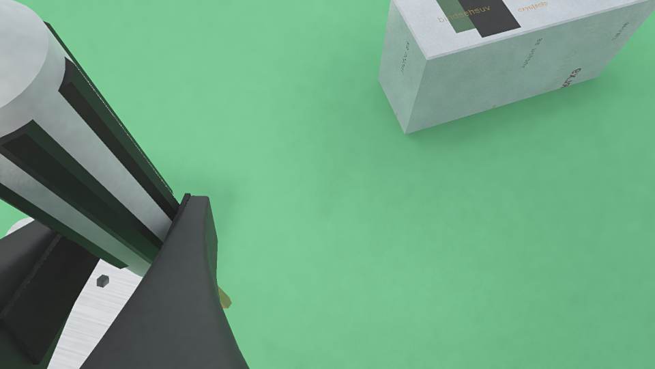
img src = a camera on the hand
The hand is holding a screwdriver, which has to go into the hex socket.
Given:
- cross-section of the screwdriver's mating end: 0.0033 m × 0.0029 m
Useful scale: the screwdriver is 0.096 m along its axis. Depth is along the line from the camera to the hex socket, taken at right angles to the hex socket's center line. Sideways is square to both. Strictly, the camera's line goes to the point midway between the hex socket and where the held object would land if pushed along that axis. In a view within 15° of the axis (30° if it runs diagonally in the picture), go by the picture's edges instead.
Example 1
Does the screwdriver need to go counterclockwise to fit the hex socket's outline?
No

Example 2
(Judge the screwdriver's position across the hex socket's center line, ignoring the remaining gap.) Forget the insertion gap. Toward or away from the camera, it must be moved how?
Away from the camera

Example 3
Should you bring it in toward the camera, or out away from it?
Out away from it
